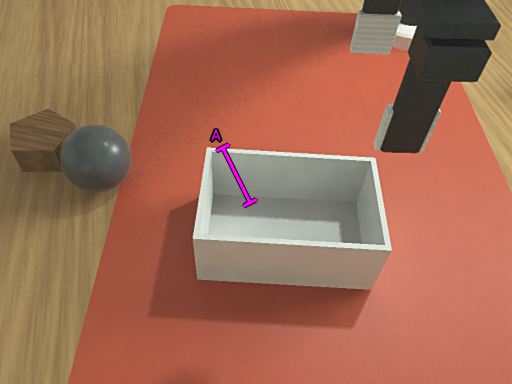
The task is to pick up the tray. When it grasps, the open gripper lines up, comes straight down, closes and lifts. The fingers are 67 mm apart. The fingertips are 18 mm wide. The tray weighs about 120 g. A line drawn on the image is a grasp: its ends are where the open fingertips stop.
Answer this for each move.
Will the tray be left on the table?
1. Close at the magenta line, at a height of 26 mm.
No
